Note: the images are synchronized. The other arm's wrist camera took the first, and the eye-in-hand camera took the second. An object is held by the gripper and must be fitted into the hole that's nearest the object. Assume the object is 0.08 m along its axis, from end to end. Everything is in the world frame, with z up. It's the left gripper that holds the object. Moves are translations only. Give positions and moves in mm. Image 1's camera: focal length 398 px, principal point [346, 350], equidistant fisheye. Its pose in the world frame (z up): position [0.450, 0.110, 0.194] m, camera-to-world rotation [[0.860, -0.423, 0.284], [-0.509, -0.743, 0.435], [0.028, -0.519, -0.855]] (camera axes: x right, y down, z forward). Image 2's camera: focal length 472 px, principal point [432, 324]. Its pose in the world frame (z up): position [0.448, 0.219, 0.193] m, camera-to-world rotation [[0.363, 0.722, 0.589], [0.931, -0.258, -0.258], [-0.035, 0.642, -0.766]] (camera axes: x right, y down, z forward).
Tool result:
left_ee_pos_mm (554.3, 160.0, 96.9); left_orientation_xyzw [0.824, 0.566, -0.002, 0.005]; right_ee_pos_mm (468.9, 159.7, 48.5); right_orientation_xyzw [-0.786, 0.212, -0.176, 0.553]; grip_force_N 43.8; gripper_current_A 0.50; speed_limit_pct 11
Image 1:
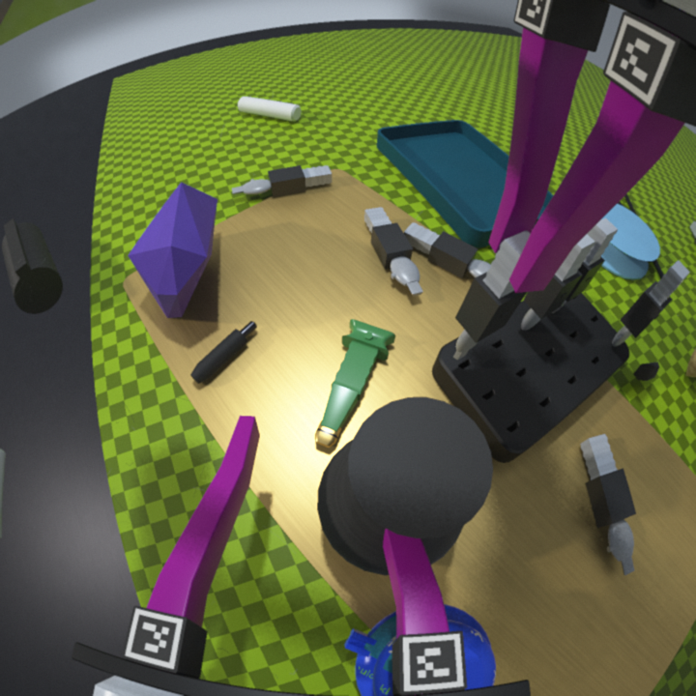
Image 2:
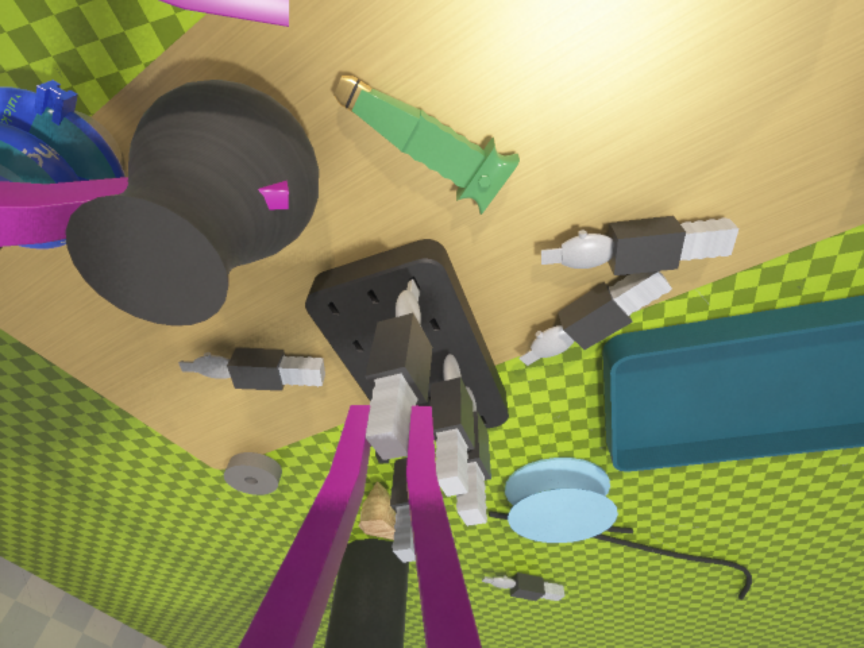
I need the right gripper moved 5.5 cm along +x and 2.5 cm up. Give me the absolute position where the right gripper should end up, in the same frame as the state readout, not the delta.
(523.9, 159.7, 73.5)

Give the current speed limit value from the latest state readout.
11%

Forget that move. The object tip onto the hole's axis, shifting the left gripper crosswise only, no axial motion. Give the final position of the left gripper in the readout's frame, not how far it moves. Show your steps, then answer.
Now at (554.3, 160.0, 96.9)
Move by (5.1, -2.4, 0.0)
x: 554.3 + 5.1 = 559.4
y: 160.0 - 2.4 = 157.6
z: 96.9 + 0.0 = 96.9
Final answer: (559.4, 157.6, 96.9)
